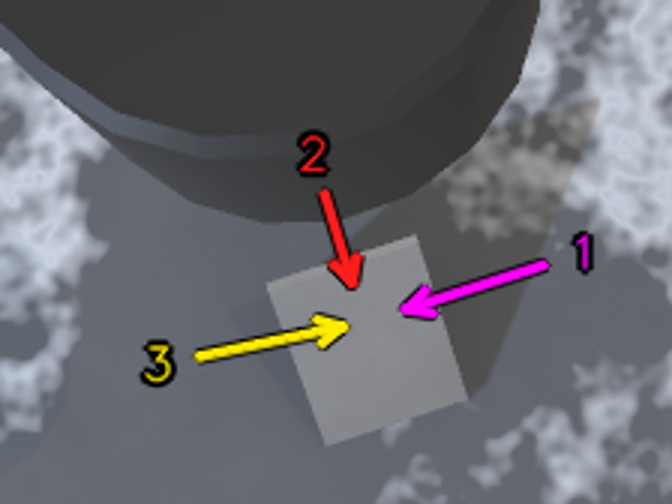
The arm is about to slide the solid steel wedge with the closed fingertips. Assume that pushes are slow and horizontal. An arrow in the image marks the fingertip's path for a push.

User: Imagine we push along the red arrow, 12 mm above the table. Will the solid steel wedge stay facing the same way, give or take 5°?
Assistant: Yes
